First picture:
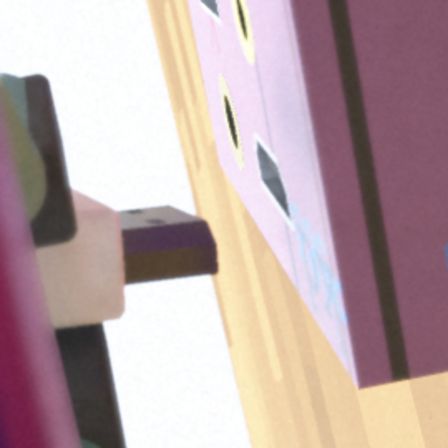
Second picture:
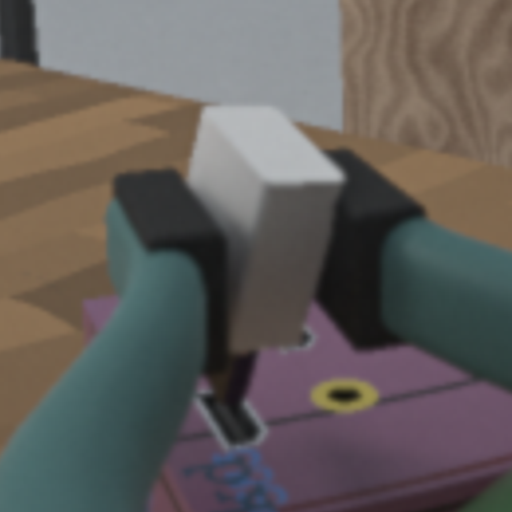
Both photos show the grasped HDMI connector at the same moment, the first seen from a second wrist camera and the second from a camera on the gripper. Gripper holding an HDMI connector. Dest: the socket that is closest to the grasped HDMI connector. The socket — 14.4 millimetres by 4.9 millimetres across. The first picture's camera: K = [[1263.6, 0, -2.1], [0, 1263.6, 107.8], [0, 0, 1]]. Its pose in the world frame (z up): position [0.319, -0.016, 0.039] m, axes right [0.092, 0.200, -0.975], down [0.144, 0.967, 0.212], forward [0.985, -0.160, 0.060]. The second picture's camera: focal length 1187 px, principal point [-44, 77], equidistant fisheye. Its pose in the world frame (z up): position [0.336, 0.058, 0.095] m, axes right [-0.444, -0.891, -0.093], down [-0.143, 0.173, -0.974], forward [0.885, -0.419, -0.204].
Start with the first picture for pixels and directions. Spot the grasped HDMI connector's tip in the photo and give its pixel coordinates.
[190, 235]
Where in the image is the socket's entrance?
[271, 175]
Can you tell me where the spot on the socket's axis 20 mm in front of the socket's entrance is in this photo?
[62, 220]
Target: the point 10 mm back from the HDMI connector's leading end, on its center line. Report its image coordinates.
[85, 247]
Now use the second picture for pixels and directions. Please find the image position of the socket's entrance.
[231, 416]
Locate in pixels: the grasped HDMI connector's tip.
[215, 369]
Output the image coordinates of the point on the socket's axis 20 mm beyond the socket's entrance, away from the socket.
[229, 268]
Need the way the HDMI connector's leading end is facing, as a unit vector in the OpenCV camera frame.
[-0.09, 0.91, 0.40]
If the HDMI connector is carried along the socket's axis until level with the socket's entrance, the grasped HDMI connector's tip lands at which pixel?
[216, 433]
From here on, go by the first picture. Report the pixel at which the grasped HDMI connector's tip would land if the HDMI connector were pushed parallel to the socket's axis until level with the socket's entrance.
[284, 215]
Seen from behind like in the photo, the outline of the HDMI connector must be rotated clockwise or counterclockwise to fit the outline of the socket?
clockwise
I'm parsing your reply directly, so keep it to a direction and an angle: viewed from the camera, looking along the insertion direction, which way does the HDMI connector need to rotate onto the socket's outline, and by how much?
clockwise 7°
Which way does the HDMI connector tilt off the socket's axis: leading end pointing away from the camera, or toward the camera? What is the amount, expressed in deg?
Away, 15 deg
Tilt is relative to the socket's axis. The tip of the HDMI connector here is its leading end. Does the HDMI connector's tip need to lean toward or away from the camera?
It needs to lean toward the camera.
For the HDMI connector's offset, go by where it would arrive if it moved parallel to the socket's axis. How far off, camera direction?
2.3 mm too close to the camera.
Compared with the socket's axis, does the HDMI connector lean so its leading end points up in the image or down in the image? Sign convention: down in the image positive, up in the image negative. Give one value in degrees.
5
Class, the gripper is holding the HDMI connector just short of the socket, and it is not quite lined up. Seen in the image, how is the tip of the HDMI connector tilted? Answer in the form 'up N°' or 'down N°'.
down 5°
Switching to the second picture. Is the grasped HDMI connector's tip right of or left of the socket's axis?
Left
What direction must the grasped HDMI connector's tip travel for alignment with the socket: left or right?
Right
